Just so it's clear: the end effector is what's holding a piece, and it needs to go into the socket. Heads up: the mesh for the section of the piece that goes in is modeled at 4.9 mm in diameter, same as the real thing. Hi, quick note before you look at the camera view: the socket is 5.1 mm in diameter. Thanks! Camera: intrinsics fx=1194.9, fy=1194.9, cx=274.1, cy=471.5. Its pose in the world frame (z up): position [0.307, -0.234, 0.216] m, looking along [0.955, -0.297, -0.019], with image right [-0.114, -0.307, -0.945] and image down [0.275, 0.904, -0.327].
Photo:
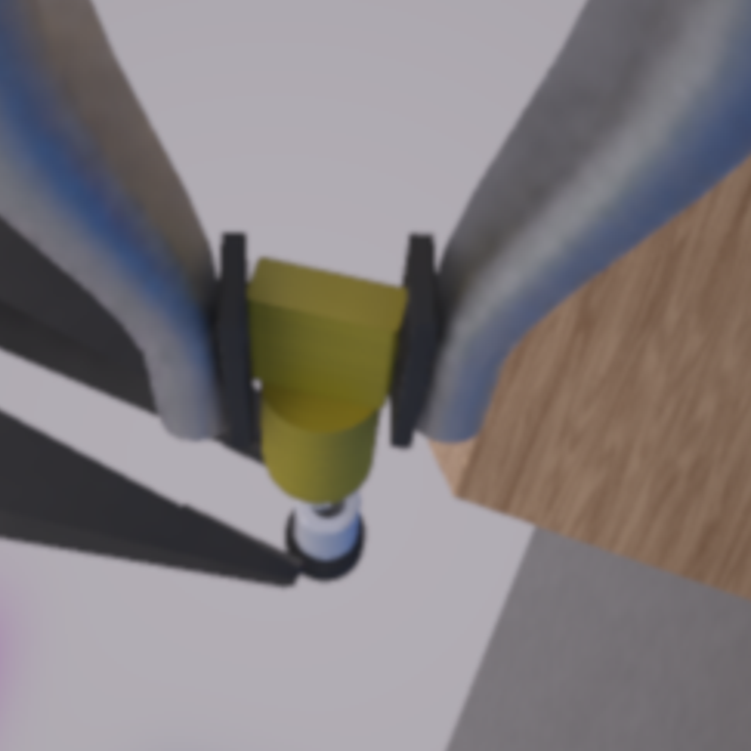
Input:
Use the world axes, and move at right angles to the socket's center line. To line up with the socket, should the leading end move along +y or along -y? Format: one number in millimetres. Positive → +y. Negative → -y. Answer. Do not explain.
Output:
-0.3
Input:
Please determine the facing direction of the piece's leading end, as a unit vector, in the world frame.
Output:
[0.98, 0.07, -0.16]
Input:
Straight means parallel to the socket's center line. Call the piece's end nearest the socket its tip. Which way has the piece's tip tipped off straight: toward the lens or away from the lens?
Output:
Toward the lens, by 4°.
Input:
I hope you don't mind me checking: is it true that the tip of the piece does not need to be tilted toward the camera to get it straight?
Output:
Yes
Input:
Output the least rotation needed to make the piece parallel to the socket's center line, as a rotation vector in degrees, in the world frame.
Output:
[-1, -1, -4]
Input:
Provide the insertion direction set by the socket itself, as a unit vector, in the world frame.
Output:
[0.99, 0.00, -0.14]
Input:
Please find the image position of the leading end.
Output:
(317, 492)
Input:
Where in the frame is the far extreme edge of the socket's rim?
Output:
(328, 482)
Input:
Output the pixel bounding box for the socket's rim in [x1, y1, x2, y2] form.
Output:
[308, 482, 346, 518]
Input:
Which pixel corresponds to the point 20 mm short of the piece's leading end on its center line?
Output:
(320, 428)
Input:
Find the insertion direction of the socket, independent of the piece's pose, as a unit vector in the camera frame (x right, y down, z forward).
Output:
[0.02, 0.32, 0.95]
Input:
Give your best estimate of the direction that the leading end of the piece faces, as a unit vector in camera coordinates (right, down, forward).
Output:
[0.01, 0.39, 0.92]
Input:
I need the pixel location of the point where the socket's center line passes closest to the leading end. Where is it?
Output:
(328, 494)
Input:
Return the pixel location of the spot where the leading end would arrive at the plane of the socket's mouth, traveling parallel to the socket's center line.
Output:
(316, 499)
